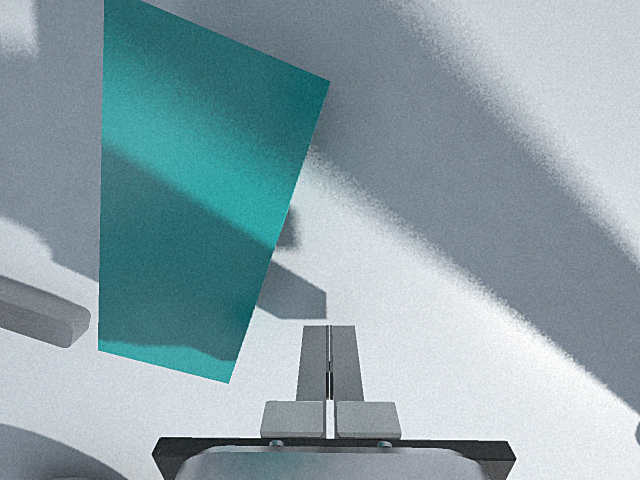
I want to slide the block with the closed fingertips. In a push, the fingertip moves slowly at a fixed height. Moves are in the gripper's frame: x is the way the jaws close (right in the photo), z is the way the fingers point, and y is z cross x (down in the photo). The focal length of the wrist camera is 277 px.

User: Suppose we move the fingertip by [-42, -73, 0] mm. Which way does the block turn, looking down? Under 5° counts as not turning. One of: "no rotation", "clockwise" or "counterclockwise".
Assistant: counterclockwise

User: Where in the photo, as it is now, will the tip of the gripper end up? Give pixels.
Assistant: [230, 211]

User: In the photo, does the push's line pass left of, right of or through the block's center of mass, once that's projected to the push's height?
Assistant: Right of it

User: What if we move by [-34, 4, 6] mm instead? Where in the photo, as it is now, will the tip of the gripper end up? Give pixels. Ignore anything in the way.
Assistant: [268, 334]

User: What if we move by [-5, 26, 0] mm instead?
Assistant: [320, 371]
